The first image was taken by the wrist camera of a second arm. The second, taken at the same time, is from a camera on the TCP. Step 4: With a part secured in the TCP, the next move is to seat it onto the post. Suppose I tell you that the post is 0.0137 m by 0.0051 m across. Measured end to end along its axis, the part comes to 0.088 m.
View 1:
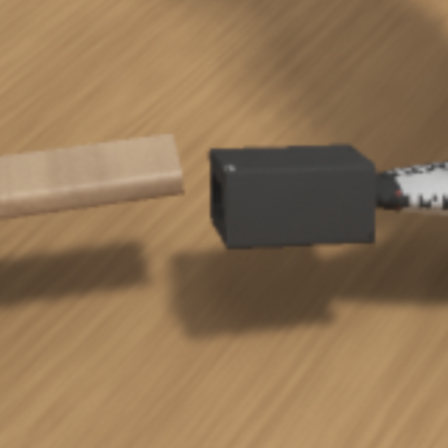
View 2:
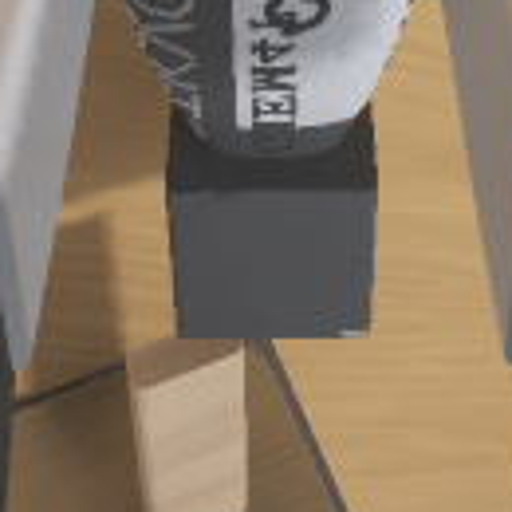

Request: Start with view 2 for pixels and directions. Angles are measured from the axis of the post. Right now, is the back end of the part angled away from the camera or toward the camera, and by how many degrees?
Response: Away from the camera, 6 degrees

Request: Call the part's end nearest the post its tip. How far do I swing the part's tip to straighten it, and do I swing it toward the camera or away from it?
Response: 6°, away from the camera

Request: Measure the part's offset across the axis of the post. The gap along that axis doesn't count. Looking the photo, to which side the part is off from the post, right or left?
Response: Right

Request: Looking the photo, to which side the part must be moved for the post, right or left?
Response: Left

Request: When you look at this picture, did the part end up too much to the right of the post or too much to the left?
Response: right

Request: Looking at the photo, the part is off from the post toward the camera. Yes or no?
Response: No

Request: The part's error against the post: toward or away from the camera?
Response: Away

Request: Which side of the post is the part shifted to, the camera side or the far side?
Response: The far side, 4 mm.

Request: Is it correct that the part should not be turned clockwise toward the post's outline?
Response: Yes

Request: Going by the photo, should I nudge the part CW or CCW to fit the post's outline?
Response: Nudge it 23° CCW.

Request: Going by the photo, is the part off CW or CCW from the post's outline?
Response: It's off 23° CW.
